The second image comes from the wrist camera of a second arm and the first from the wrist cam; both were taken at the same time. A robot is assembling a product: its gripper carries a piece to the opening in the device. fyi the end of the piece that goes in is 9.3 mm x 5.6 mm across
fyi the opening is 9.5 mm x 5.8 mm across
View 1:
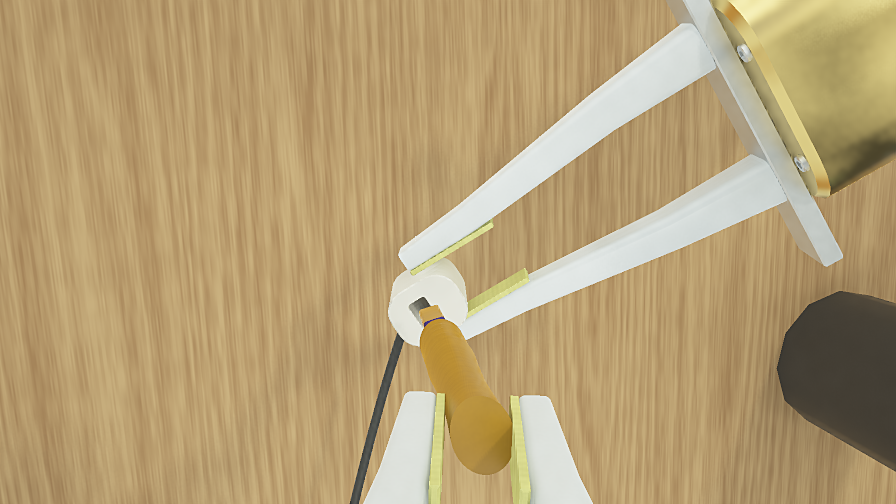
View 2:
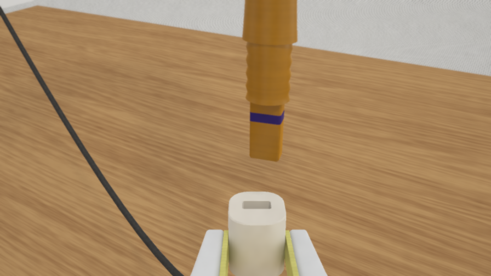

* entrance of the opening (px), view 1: (424, 313)
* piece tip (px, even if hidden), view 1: (432, 322)
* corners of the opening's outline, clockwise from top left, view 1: (407, 306), (423, 295), (441, 321), (425, 331)
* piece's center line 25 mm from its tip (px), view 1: (445, 351)
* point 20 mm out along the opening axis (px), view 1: (423, 339)
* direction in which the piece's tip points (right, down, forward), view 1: [-0.14, -0.18, 0.97]
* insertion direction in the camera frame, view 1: [-0.01, -0.27, 0.96]
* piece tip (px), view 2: (265, 155)
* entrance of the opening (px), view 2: (256, 204)
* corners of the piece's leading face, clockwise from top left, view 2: (254, 149), (281, 153), (277, 162), (249, 157)
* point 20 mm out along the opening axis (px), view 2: (257, 148)
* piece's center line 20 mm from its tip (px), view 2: (267, 95)
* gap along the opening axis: 19 mm
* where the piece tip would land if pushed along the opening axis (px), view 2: (264, 211)
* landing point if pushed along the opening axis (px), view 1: (433, 298)
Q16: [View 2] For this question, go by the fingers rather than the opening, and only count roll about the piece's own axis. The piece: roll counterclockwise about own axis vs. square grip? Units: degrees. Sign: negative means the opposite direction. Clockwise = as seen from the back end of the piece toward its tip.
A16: 18
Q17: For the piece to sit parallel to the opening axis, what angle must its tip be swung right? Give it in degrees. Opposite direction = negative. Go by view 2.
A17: 1
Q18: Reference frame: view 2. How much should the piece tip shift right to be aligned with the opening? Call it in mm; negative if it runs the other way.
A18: -3
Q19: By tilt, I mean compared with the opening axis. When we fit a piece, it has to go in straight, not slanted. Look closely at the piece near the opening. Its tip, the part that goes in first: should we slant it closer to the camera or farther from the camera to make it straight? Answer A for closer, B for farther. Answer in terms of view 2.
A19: A
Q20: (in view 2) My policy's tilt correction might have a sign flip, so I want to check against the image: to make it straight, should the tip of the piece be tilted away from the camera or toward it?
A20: The tip should be tilted toward the camera.
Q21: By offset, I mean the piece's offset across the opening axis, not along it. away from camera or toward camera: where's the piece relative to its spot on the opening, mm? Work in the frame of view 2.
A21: toward camera, 5 mm
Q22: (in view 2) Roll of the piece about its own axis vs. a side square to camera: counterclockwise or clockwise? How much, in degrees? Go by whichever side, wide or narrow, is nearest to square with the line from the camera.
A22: 13° clockwise
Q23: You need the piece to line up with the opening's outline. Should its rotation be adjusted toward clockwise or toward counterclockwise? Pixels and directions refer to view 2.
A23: It should be adjusted toward counterclockwise.
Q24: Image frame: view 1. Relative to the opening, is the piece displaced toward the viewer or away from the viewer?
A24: Toward the viewer
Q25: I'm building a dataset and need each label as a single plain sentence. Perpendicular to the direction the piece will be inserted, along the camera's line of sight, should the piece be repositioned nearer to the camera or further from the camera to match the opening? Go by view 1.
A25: It should be repositioned further from the camera.
